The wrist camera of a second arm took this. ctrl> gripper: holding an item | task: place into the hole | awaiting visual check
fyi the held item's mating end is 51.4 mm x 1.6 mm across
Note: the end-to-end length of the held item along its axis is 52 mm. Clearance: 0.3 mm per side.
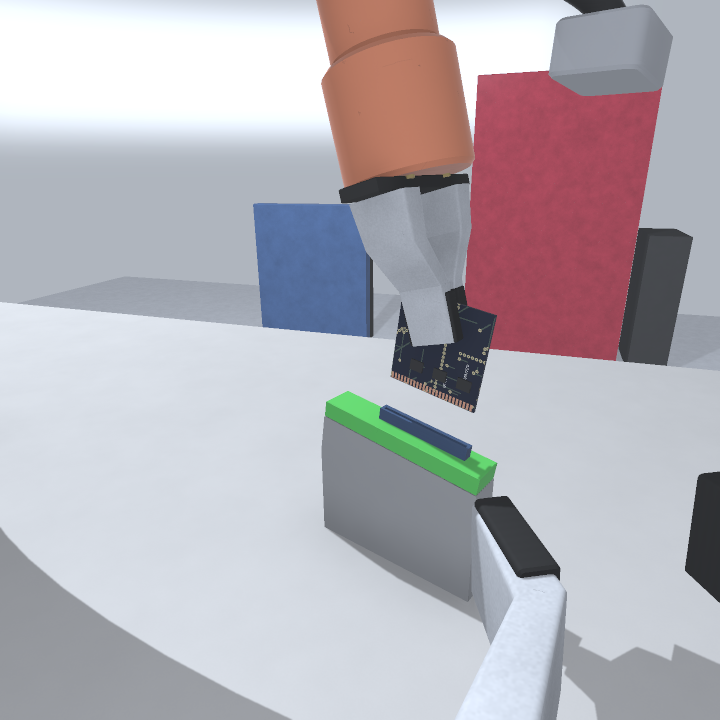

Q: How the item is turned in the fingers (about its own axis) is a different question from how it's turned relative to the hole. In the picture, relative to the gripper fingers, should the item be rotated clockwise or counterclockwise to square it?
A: It should be rotated counterclockwise.

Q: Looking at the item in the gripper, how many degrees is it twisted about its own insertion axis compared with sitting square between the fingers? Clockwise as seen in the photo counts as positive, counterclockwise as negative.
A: 3°
